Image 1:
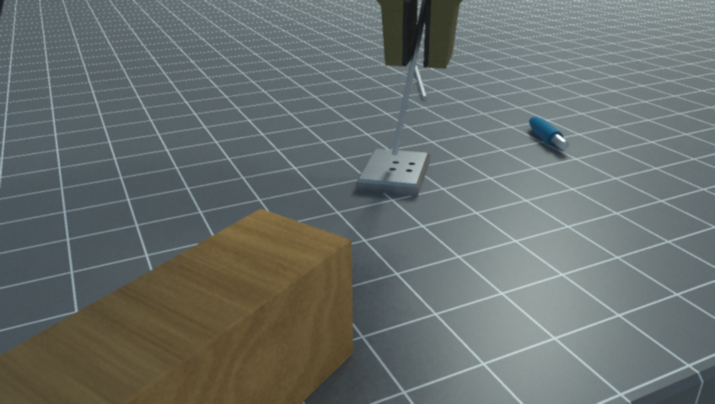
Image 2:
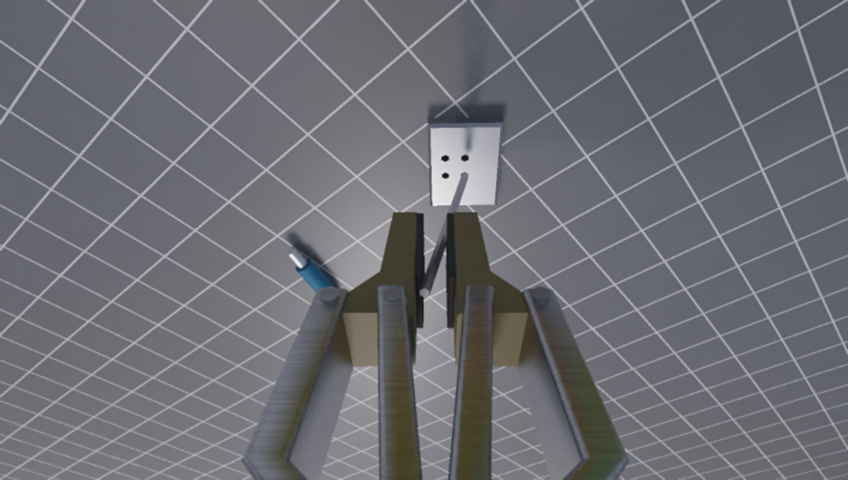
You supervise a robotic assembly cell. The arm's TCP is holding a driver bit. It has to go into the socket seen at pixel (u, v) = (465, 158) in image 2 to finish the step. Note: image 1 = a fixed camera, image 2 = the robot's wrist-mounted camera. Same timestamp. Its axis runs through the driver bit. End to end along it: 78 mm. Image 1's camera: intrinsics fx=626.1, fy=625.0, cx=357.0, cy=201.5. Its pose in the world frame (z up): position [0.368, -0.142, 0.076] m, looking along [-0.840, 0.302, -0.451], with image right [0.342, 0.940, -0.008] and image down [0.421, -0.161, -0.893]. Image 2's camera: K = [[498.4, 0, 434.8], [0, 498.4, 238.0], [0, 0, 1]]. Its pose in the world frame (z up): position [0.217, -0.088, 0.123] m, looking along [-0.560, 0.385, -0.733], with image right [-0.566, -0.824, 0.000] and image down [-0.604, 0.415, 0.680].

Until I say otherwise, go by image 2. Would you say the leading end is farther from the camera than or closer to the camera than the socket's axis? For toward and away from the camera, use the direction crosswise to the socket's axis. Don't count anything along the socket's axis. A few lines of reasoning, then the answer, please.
Image 2: leading end at x=465, y=175, socket at x=465, y=158
Image 1: leading end at x=394, y=153, socket at x=392, y=169
Let g be the gap along the axis, d the offset away from image 2's camera, and s the offset to the right in image 2
s ≈ -0.4 mm
In image 2 it looks 6.7 mm out along the axis: 0.56 g + 0.83 d = 6.7
In image 1 it looks 7.3 mm out along the axis: 0.92 g + 0.4 d + 0.04 s = 7.3
Solving: g = 6.3 mm, d = 3.8 mm
=> farther
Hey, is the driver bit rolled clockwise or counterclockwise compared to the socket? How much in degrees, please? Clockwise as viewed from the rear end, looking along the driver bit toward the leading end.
Hard to tell from this view: probably between 26 degrees clockwise and 10 degrees counterclockwise. A closer look or another angle would help.
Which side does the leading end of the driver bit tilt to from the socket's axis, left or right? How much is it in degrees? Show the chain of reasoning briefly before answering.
Leading end at x=465, y=175
50 mm back along its center line: x=442, y=239
If it were straight, that would be at x=472, y=267
The difference has a component of 26.5 px left
At about 3.2 px/mm, that's 26.5 / 3.2 = 8.3 mm
Its rear end leans asin(8.3 / 50) = 10° that way, so its leading end points right
=> right, 10 degrees
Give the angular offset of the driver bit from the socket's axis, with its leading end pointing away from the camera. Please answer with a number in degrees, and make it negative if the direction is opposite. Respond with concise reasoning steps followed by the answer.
Leading end at x=465, y=175
50 mm back along its center line: x=442, y=239
If it were straight, that would be at x=472, y=267
The difference has a component of 25.6 px closer to the camera
At about 2.28 px/mm, that's 25.6 / 2.28 = 11.2 mm
Its rear end leans asin(11.2 / 50) = 13° that way, so its leading end points farther from the camera
=> 13
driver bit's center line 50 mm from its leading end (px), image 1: x=413, y=59
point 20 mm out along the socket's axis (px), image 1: x=393, y=129
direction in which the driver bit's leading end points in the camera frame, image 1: [-0.12, 0.75, 0.65]
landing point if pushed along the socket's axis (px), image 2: x=464, y=166
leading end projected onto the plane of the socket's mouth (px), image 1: x=394, y=166
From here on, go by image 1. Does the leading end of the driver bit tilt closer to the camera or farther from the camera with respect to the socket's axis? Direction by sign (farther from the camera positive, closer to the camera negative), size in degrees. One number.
14
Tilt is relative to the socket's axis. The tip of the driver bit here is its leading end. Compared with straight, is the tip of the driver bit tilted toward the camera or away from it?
The tip is tilted 14° away from the camera.
